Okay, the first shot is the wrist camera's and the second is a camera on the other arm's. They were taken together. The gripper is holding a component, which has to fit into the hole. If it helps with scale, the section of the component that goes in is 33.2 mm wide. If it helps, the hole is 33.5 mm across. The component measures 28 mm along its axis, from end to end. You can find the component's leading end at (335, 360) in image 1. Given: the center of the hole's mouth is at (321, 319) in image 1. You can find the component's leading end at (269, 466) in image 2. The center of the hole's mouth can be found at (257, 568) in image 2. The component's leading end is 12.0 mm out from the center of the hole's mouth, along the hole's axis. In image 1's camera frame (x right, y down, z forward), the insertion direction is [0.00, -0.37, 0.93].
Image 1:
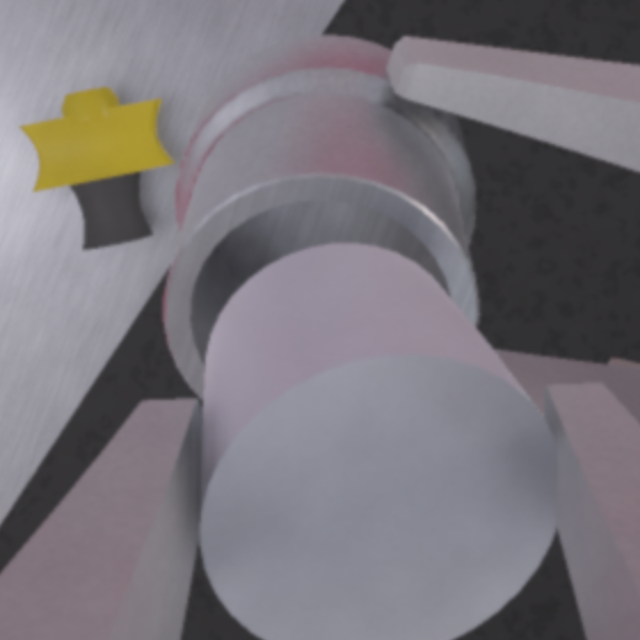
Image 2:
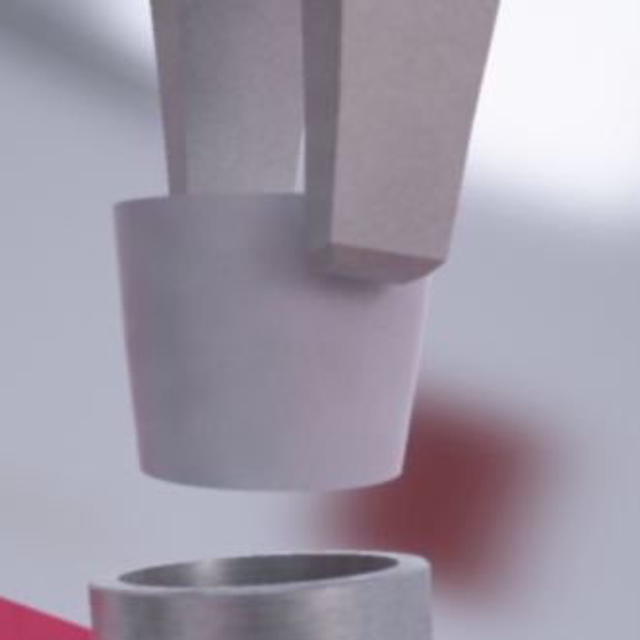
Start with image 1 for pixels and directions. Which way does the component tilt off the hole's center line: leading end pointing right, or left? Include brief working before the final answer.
Leading end at (335, 360)
20 mm back along its center line: (369, 463)
If it were straight, that would be at (333, 468)
The difference has a component of 35.6 px right
At about 9.88 px/mm, that's 35.6 / 9.88 = 3.6 mm
Its rear end leans asin(3.6 / 20) = 10° that way, so its leading end points left
=> Left
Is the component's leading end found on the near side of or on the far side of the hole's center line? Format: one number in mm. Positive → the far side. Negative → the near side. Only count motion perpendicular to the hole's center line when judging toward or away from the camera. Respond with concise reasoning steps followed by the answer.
Image 1: leading end at (335, 360), hole at (321, 319)
Image 2: leading end at (269, 466), hole at (257, 568)
Let g be the gap along the axis, d the offset away from image 1's camera, and s the offset to the right in image 1
s ≈ 1.8 mm
In image 1 it looks 4.7 mm out along the axis: 0.51 g + 0.86 d - 0.01 s = 4.7
In image 2 it looks 11.8 mm out along the axis: 0.99 g - 0.03 d - 0.1 s = 11.8
Solving: g = 12.1 mm, d = -1.7 mm
=> -1.7
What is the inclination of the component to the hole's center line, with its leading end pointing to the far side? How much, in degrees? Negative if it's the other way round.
1
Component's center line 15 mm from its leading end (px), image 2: (272, 334)
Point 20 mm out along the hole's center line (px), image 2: (247, 399)
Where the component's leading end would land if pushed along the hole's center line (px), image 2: (275, 568)
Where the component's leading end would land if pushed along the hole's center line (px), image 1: (336, 308)
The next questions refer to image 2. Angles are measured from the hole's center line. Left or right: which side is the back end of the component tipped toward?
Right
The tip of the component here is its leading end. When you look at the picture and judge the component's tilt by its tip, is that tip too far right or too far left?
The tip is too far left.
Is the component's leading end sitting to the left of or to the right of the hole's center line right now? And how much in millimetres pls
2.1 mm right
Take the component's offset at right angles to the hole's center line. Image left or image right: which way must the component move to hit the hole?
Image left
